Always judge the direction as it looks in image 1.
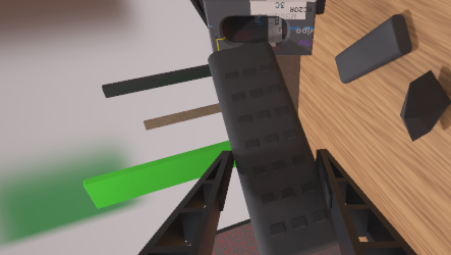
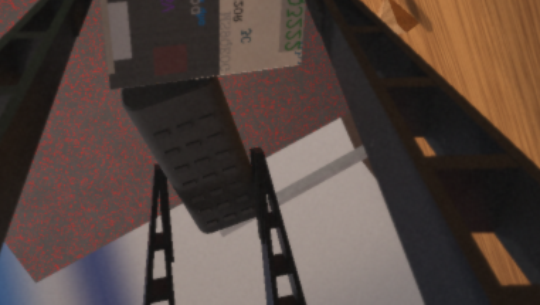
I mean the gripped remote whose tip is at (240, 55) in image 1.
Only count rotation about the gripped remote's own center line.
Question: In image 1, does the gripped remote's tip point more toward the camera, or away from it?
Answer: Away
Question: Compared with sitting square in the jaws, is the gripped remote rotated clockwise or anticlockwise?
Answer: Clockwise
